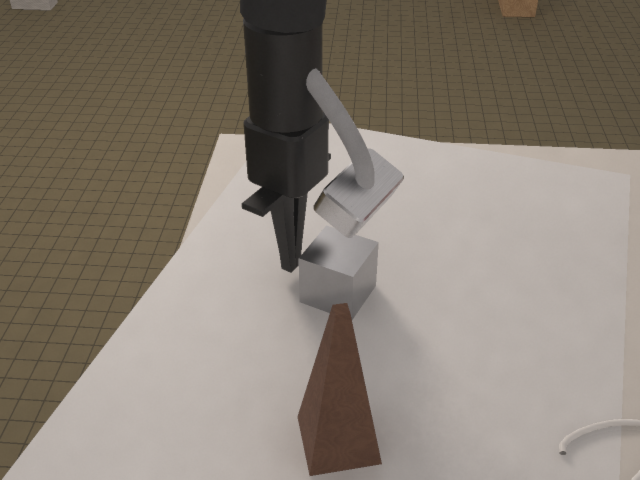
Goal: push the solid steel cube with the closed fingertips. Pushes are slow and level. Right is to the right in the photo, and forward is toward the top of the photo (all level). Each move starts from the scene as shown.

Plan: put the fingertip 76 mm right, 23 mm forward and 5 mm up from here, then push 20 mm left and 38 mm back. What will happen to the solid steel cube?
It slides, and turns clockwise by about 10° (seen from above).

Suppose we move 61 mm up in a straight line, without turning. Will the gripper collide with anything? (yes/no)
no

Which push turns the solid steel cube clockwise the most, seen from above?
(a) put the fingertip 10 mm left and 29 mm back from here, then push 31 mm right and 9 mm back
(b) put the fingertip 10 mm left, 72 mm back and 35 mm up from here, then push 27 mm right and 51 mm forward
(b)

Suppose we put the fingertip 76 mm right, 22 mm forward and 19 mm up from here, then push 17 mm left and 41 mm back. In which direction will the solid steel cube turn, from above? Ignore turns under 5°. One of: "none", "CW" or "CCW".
CW

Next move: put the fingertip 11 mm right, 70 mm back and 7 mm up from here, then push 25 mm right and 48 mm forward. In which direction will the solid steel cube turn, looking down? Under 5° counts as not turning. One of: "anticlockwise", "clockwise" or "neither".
clockwise

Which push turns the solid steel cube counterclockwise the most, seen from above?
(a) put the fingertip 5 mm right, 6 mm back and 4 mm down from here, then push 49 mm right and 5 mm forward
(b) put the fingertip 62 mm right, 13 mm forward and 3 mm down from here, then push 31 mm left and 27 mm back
(b)

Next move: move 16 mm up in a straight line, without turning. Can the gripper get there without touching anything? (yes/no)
yes

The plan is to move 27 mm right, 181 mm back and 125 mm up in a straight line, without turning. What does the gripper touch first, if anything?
The solid steel cube

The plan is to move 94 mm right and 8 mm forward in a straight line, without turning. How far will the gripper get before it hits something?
About 21 mm
